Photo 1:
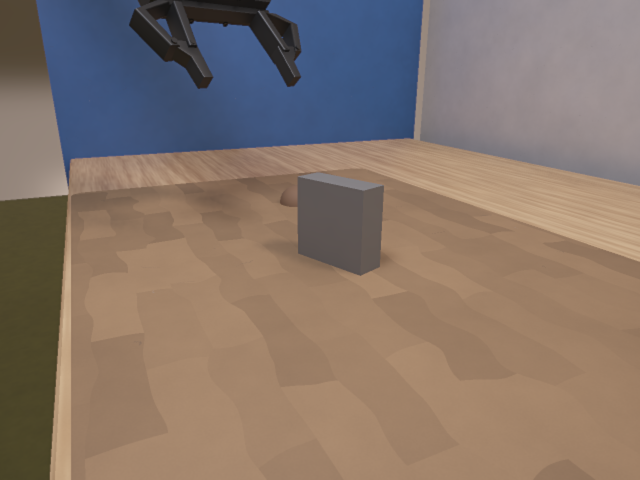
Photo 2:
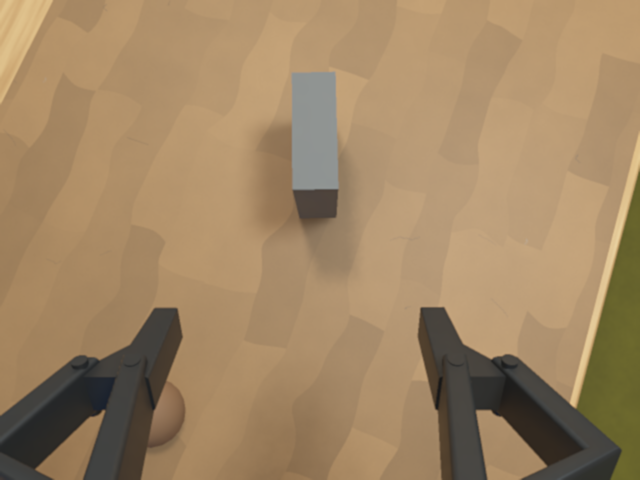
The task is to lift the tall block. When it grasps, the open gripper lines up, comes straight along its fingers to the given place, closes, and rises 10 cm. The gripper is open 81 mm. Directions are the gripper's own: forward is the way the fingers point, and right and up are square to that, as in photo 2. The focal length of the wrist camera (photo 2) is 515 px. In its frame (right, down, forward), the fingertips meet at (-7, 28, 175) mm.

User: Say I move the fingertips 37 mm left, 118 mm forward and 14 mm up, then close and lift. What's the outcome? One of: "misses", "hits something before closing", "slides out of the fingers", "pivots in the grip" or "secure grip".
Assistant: hits something before closing

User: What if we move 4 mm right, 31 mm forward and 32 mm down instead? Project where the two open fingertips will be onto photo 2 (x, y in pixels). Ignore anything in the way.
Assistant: (219, 337) and (411, 337)

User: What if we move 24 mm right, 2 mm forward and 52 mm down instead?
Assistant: (261, 424) and (468, 424)

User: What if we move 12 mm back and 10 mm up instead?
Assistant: (166, 323) and (427, 322)

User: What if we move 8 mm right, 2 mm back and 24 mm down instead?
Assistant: (209, 380) and (435, 379)

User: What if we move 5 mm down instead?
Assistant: (182, 335) and (417, 334)

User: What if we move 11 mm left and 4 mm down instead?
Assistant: (151, 332) and (386, 331)

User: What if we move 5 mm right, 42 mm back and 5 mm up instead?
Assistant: (157, 408) and (464, 408)

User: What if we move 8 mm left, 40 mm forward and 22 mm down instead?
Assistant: (192, 306) and (380, 305)
